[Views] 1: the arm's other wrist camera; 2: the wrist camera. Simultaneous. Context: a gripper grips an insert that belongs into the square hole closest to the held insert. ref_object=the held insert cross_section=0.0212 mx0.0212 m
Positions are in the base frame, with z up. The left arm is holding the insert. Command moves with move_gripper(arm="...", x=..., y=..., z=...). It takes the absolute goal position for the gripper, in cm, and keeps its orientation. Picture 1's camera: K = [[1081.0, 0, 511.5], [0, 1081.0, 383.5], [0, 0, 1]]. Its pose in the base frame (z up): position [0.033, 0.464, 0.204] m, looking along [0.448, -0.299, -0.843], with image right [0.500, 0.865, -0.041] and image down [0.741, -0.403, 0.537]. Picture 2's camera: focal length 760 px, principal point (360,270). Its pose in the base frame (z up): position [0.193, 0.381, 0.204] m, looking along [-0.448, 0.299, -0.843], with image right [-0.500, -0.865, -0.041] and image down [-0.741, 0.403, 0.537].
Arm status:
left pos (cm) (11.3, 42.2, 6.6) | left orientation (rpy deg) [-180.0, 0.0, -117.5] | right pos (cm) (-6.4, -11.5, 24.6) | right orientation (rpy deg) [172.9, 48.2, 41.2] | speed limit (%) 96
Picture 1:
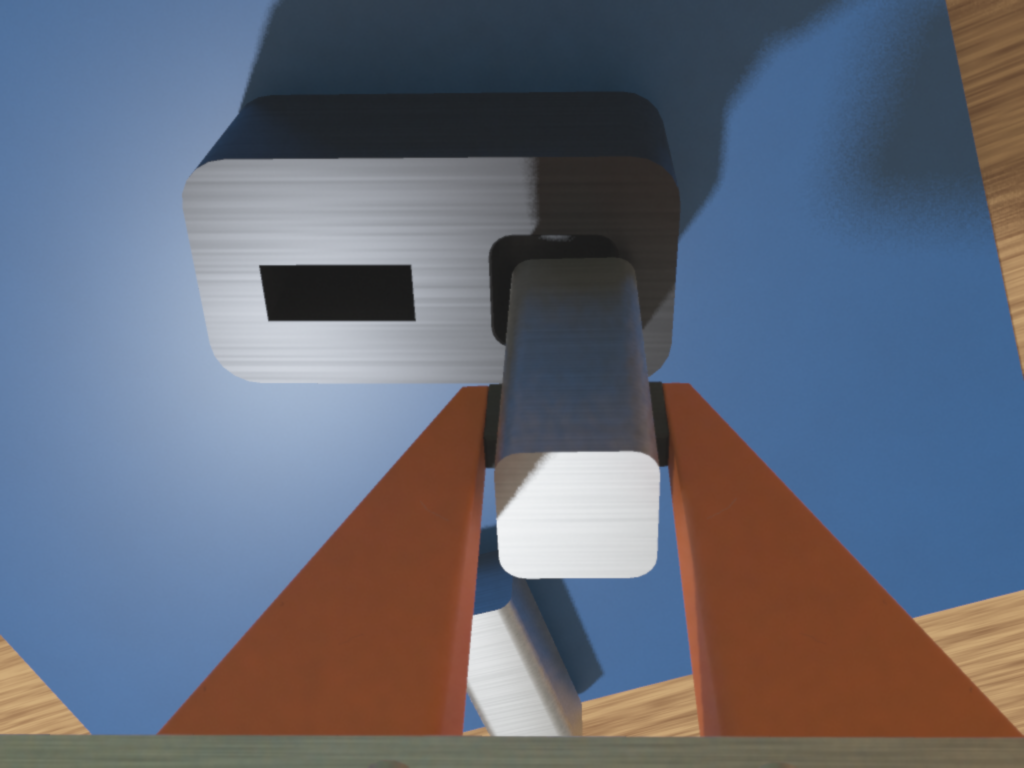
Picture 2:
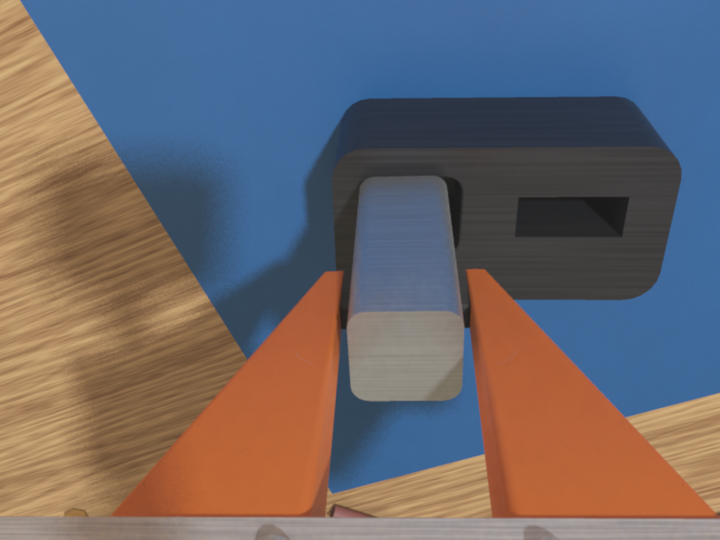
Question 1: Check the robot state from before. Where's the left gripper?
(11.3, 42.2, 6.6)

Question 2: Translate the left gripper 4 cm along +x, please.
move_gripper(arm="left", x=15.3, y=42.2, z=6.6)

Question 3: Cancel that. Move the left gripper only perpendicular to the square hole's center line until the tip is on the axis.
move_gripper(arm="left", x=10.9, y=42.0, z=6.6)

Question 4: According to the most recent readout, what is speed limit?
96%
